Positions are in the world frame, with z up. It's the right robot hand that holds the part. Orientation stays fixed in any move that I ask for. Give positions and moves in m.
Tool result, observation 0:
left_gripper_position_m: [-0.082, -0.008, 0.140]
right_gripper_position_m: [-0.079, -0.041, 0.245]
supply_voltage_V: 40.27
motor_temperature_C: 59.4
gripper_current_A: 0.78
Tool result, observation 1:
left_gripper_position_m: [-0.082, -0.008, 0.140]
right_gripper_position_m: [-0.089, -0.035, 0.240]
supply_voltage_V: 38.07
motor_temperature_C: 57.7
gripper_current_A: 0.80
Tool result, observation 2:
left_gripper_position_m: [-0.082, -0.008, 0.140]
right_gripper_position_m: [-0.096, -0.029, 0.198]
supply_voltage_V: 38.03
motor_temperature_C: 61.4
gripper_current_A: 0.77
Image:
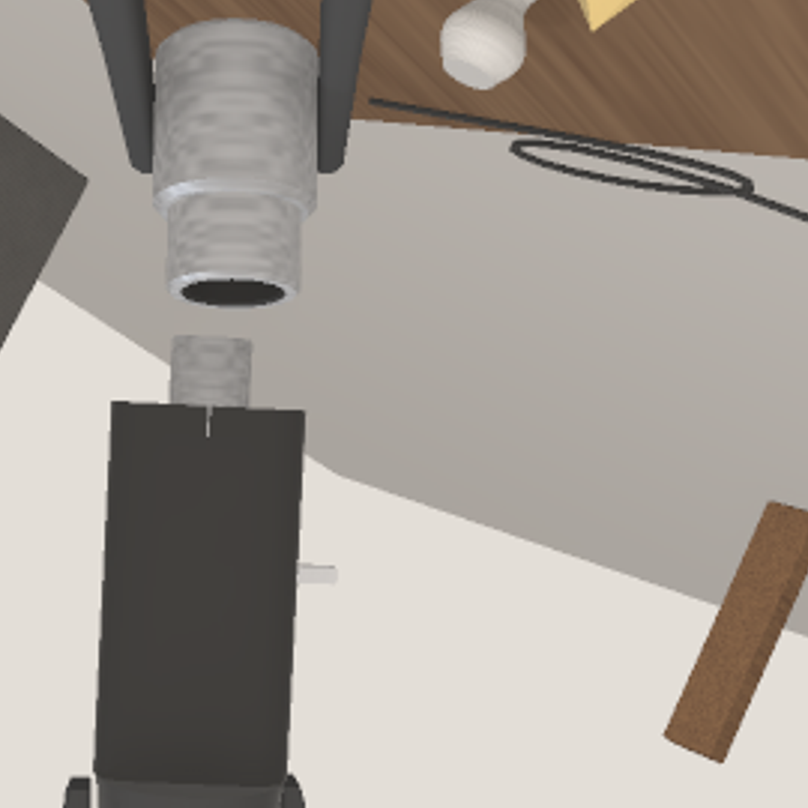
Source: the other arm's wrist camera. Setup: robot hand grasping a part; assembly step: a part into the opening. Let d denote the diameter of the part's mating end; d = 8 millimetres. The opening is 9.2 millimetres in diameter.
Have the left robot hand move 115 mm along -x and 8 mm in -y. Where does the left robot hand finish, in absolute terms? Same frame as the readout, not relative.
[-0.197, -0.016, 0.140]
